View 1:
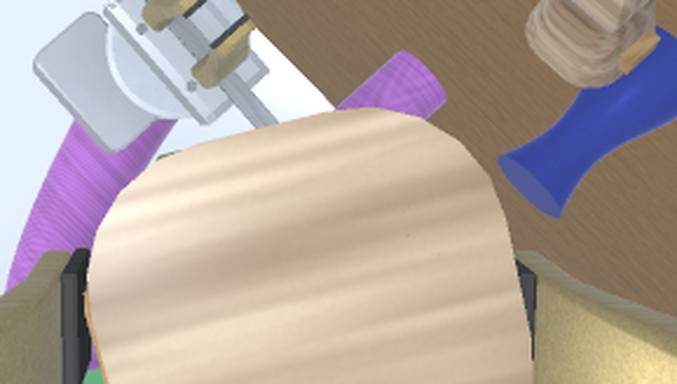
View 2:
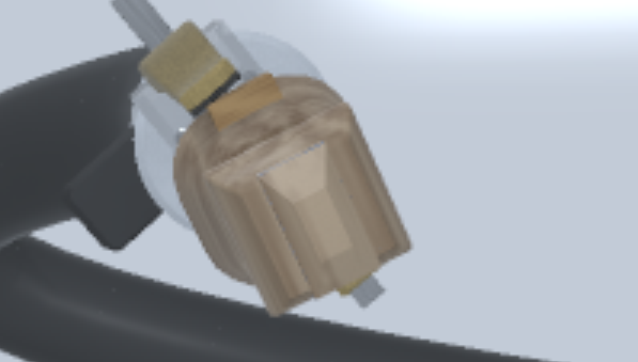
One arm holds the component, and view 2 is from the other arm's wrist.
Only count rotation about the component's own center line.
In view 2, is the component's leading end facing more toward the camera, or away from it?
toward
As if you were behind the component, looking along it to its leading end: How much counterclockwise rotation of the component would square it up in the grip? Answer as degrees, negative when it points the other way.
-14
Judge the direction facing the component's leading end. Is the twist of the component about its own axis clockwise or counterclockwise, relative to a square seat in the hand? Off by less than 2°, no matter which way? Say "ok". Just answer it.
clockwise
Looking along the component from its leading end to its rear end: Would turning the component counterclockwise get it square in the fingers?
yes
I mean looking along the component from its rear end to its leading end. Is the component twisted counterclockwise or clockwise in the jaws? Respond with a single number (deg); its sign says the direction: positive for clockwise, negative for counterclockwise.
-14
